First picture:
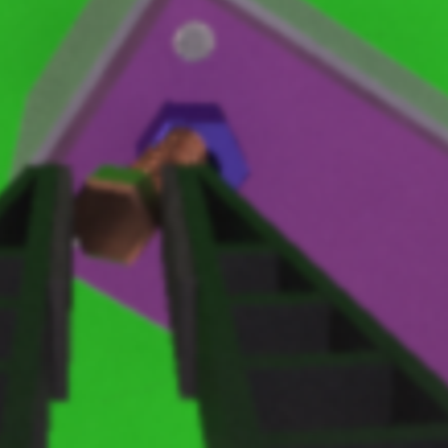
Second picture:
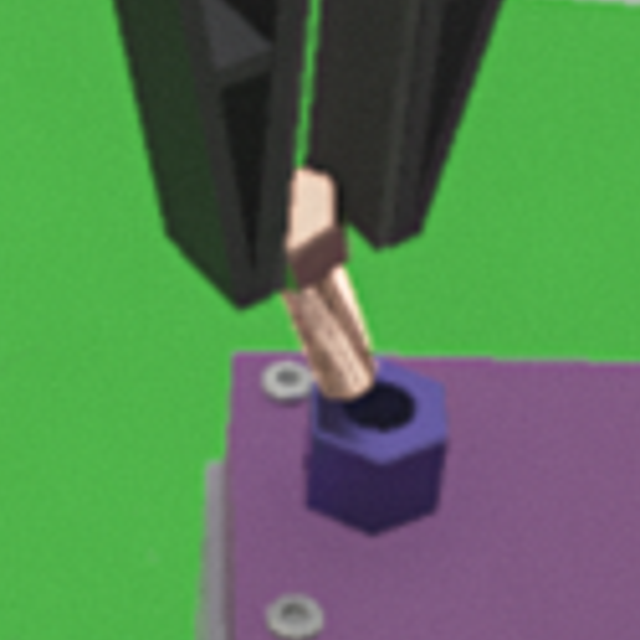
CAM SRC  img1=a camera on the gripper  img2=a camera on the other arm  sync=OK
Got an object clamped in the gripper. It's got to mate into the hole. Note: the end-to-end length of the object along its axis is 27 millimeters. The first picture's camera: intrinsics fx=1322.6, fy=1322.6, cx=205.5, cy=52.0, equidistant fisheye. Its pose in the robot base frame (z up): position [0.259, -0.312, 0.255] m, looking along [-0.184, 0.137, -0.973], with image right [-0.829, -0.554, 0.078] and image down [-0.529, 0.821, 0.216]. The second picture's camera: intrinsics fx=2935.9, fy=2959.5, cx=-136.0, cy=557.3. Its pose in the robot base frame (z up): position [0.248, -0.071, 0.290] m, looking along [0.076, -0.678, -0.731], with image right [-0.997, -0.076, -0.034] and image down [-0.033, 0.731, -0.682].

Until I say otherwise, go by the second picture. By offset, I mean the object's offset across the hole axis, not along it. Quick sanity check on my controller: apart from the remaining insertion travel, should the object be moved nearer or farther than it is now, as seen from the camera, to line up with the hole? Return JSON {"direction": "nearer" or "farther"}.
{"direction": "nearer"}
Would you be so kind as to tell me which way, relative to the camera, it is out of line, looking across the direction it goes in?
Away from the camera
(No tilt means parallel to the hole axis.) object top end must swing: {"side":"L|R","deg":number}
{"side":"R","deg":14.9}
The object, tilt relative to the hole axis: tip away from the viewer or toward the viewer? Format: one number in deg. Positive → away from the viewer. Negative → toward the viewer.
15.5
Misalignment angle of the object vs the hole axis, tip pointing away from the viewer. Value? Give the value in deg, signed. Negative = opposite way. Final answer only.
15.5
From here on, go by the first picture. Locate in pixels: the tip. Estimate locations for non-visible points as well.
[183, 148]
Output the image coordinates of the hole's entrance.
[194, 171]
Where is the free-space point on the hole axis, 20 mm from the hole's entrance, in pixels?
[206, 224]
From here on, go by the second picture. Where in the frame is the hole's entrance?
[379, 406]
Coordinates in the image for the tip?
[346, 374]
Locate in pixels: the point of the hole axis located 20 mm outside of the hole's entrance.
[400, 245]
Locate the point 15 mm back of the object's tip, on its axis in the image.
[313, 286]
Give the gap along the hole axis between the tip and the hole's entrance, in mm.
2
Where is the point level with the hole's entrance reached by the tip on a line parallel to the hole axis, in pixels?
[344, 388]
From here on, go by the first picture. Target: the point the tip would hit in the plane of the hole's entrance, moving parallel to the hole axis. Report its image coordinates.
[182, 144]
